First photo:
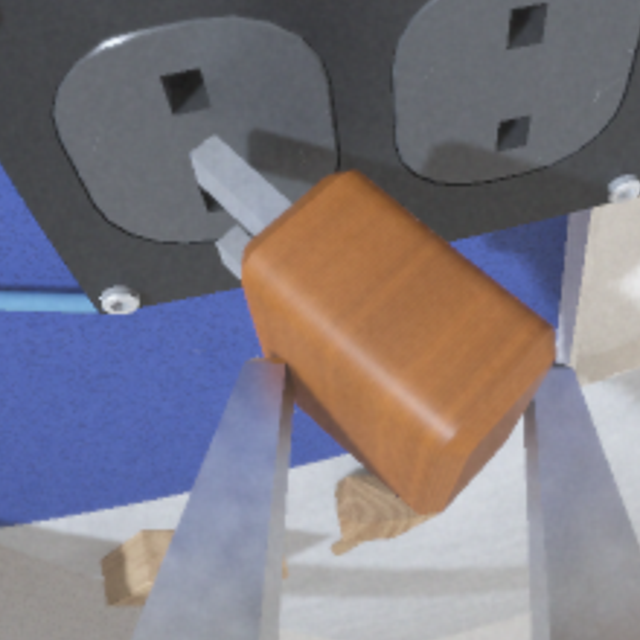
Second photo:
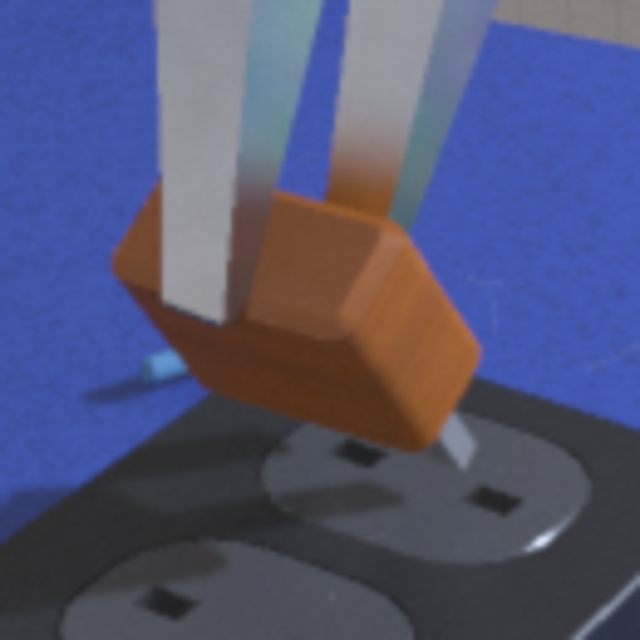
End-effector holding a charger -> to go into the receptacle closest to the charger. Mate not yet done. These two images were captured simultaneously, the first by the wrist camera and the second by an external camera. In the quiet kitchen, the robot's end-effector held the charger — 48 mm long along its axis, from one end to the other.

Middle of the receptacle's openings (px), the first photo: (204, 148)
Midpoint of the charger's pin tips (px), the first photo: (216, 202)
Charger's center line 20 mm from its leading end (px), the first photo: (320, 299)
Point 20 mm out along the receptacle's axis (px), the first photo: (221, 278)
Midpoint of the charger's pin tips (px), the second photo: (387, 433)
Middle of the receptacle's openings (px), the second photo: (424, 476)
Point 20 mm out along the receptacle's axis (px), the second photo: (425, 346)
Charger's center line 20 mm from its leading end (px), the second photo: (331, 356)
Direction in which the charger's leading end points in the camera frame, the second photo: [0.35, 0.65, 0.68]
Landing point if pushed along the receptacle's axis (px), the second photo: (387, 463)
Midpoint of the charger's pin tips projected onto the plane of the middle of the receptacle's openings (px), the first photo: (213, 176)
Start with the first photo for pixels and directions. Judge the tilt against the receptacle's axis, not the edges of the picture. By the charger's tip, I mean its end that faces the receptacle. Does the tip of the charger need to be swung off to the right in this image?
Yes.
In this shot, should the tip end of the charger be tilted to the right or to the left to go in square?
It should be tilted to the right.
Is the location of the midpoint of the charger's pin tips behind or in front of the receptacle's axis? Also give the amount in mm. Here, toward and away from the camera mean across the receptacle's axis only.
6 mm behind
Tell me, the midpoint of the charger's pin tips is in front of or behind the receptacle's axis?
Behind
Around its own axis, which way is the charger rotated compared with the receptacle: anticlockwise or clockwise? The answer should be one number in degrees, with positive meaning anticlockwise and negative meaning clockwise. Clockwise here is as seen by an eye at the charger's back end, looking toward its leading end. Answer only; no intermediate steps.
-1.6
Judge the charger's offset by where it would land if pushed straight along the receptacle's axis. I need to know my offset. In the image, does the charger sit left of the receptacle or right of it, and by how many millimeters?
Right of it, 1 mm
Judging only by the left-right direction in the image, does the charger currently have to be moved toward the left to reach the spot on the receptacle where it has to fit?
Yes
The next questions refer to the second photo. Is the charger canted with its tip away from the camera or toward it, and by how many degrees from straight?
Tip away from the camera, 26.5°
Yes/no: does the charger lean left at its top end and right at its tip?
yes
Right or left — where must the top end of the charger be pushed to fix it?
It must be pushed to the right.
